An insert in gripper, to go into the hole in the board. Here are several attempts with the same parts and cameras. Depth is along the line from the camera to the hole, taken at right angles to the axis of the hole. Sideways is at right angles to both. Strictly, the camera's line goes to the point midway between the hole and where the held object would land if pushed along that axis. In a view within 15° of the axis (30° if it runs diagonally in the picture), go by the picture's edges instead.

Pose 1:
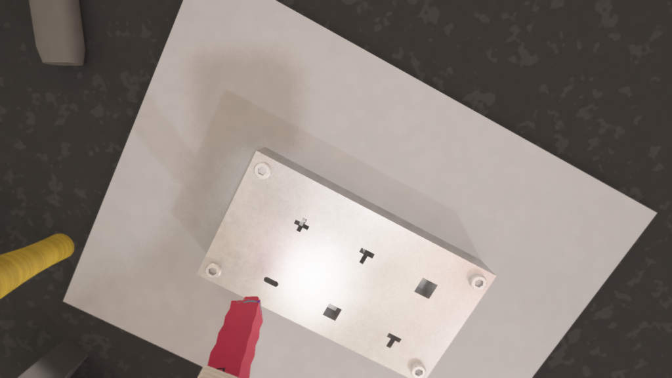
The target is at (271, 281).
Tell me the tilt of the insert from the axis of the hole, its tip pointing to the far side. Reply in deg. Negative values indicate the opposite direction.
-5
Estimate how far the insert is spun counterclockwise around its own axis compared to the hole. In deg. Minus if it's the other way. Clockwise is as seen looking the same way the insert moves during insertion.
30
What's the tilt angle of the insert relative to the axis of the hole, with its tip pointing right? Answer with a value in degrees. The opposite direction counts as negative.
-5
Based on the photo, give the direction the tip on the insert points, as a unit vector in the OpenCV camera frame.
[-0.01, -0.32, 0.95]

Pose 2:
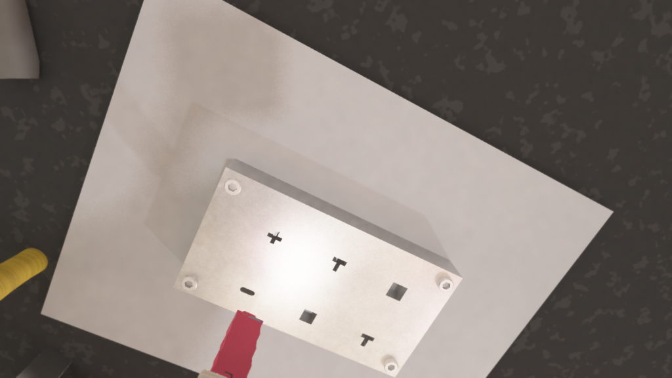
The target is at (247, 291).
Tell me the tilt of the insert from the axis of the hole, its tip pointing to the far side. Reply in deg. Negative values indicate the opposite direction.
6
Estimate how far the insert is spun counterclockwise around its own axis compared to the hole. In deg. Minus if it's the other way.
-1
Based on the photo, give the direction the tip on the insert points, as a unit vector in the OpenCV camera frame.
[-0.03, -0.18, 0.98]

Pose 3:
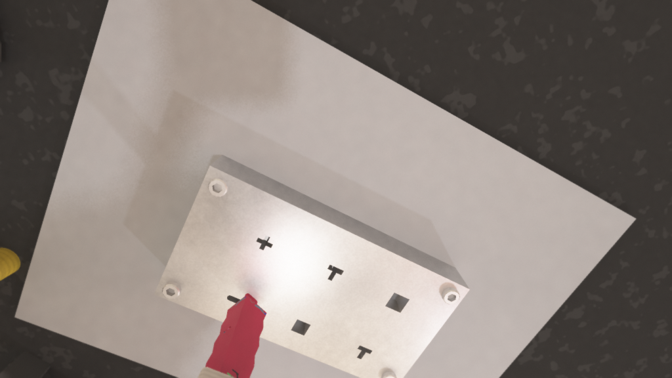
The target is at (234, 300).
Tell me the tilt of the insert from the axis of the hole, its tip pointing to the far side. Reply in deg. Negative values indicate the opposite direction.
0
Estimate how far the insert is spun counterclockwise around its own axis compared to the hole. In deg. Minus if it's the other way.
-21
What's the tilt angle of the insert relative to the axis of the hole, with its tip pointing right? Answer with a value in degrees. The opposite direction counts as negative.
0
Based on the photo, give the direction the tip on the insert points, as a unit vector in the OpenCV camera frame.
[-0.01, -0.32, 0.95]

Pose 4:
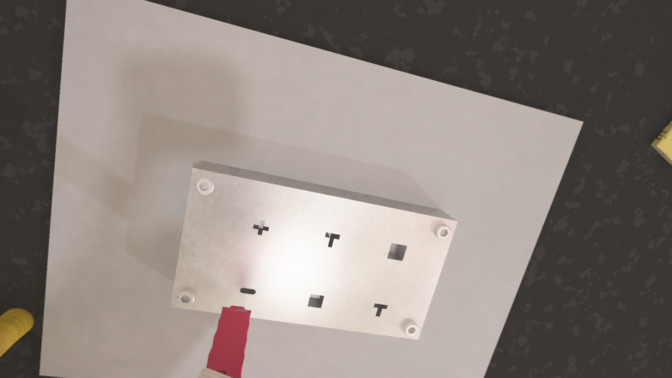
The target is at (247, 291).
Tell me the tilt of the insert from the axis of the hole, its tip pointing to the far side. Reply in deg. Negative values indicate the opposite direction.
0
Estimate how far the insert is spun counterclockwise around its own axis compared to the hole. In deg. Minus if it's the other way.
0
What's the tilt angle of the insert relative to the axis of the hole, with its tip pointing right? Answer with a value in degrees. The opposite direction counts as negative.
0
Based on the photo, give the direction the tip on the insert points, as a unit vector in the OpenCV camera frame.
[-0.13, -0.24, 0.96]

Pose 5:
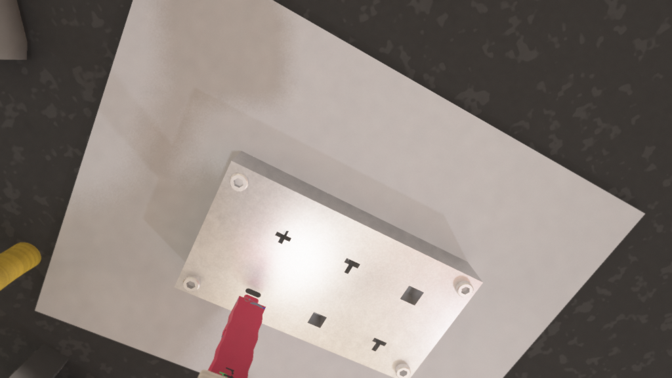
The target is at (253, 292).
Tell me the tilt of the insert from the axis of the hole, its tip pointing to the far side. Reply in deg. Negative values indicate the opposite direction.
0
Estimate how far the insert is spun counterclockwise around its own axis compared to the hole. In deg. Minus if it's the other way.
0
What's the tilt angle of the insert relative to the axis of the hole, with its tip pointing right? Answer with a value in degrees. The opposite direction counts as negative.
0
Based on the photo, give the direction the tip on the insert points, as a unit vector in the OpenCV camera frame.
[-0.01, -0.32, 0.95]

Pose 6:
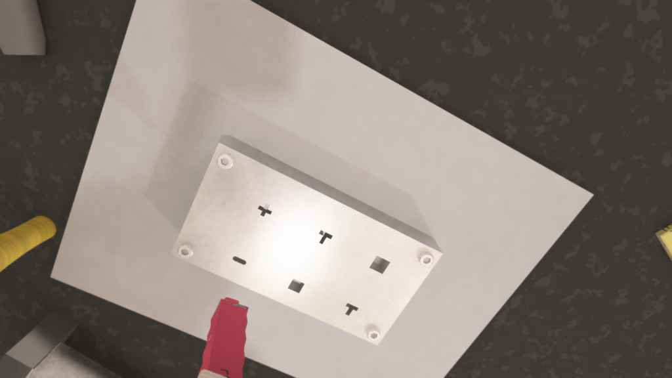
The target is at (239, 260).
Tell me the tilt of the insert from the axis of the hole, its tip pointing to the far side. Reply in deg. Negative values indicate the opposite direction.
5
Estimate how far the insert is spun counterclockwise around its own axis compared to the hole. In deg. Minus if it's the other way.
0
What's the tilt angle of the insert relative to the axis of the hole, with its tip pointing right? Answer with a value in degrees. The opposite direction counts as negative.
-9
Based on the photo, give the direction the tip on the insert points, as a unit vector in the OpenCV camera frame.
[-0.17, -0.31, 0.94]

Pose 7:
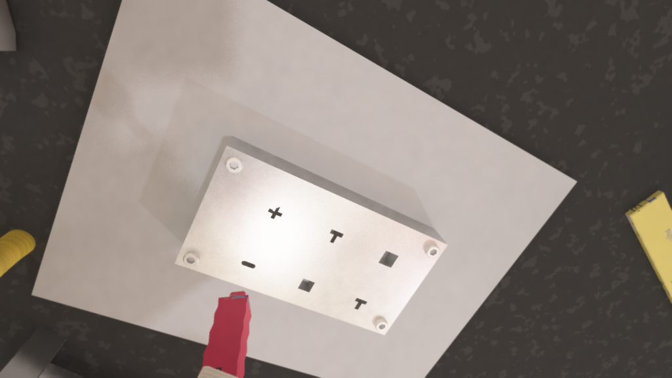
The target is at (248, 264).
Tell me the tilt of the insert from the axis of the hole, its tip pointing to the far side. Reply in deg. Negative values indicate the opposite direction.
0
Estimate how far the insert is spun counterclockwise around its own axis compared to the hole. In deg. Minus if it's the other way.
30
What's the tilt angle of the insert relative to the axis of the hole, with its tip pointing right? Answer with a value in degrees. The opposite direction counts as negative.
0
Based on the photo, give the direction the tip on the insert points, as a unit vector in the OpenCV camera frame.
[-0.12, -0.37, 0.92]

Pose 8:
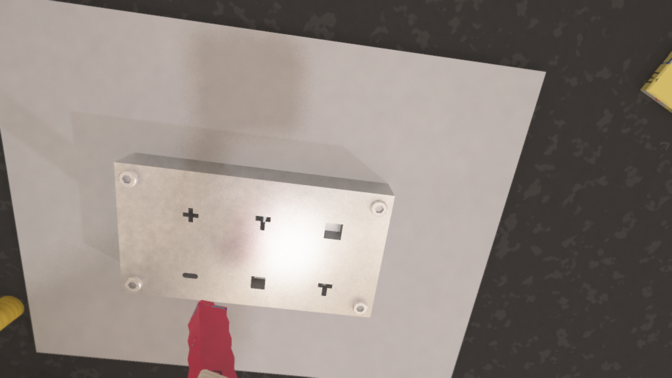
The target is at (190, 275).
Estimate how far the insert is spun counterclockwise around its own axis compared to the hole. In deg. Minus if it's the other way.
-20
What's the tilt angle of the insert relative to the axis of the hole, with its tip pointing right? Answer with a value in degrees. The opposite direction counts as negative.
-17
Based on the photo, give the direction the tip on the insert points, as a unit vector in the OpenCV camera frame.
[-0.35, -0.32, 0.88]
